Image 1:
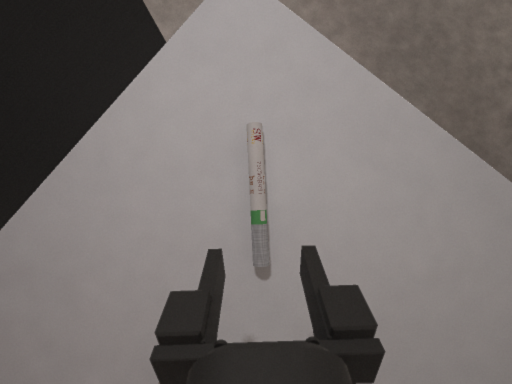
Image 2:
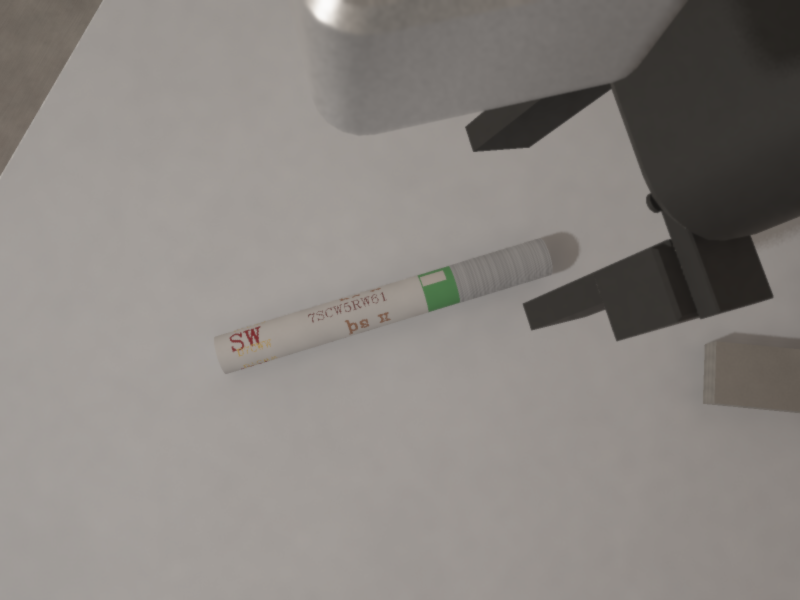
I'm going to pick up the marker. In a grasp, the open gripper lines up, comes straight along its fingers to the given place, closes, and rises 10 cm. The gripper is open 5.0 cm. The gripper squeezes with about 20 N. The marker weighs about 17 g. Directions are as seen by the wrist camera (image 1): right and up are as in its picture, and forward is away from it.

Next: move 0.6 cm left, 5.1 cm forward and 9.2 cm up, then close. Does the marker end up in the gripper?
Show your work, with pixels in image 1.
Open fingertips: (224, 139) and (282, 137)
Their height above the table: 3.9 cm
Way in: clear.
Between the pads: nothing. They close 2.0 cm short of it.
Answer: No.
